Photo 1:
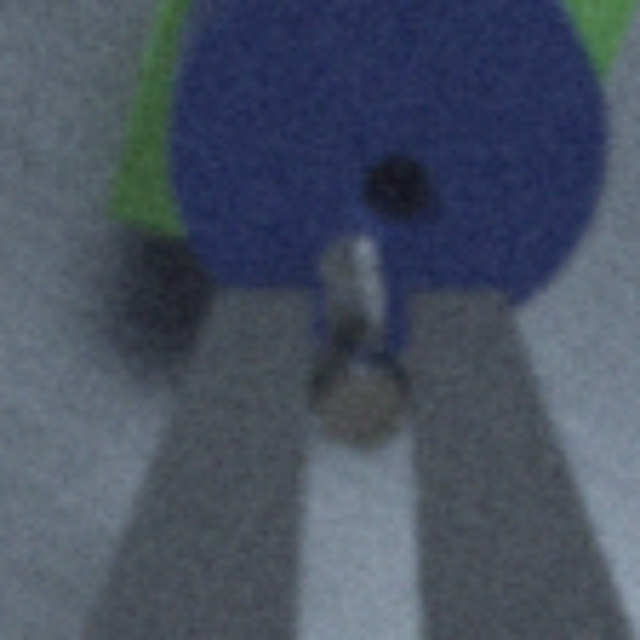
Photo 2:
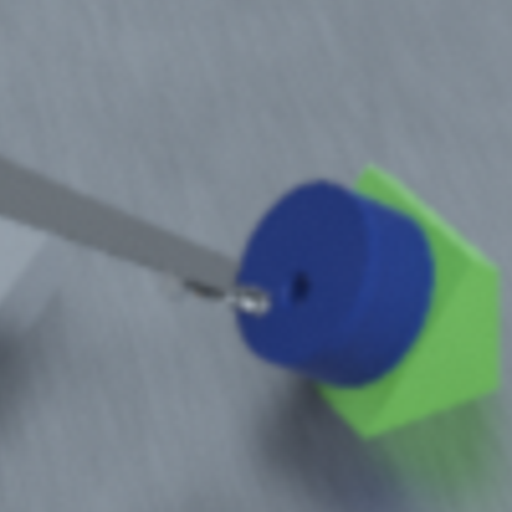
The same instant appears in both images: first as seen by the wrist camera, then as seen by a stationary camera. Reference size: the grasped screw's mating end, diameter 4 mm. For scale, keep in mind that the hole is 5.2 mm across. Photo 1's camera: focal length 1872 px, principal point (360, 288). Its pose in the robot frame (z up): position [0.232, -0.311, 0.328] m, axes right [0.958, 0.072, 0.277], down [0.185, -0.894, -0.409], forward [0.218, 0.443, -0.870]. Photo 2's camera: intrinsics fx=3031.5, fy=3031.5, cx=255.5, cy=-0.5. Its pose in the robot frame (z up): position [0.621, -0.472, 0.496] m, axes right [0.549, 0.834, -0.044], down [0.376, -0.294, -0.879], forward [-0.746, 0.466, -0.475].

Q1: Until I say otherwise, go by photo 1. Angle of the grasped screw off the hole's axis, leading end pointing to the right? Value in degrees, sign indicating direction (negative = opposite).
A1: 1
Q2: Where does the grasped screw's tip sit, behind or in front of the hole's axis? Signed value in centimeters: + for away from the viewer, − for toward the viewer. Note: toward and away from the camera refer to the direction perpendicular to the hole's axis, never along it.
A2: 0.33
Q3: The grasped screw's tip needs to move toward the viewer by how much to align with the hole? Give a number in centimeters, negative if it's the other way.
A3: 0.33
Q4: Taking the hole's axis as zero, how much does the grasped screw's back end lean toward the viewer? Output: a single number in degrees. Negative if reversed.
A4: -4
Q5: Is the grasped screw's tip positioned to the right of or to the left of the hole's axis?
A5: Left
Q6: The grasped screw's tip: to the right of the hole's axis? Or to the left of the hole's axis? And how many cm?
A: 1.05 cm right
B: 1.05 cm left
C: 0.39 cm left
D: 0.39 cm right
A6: C
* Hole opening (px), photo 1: (395, 196)
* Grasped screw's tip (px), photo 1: (350, 261)
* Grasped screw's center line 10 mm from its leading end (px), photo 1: (356, 333)
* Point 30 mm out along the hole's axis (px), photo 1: (429, 397)
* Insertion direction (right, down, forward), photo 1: [-0.05, -0.44, 0.90]
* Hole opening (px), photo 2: (295, 290)
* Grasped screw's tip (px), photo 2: (262, 303)
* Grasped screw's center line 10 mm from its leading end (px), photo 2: (217, 290)
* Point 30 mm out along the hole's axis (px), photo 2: (163, 238)
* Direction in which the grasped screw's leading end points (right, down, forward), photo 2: [0.74, 0.27, 0.61]
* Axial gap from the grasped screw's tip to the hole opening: 0.30 cm
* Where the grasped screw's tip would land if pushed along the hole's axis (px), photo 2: (274, 307)
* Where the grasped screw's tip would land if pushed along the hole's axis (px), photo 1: (348, 244)
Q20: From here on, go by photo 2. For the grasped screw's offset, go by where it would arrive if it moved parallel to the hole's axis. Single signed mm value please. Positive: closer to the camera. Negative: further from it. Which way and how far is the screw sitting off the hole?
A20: -3.3
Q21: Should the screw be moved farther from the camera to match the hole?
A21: No
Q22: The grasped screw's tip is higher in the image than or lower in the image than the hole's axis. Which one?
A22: Lower
